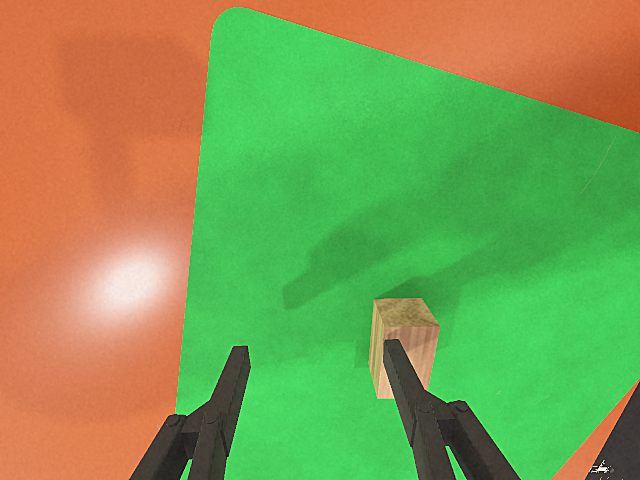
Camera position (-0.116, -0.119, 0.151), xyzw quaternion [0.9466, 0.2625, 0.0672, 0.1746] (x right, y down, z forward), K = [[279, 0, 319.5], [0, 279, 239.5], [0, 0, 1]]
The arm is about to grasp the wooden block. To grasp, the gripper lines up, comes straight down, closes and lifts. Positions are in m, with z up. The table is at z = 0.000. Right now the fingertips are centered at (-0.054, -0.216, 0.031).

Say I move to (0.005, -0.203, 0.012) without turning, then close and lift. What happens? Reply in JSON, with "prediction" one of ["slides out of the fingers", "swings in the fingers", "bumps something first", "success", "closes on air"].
{"prediction": "success"}
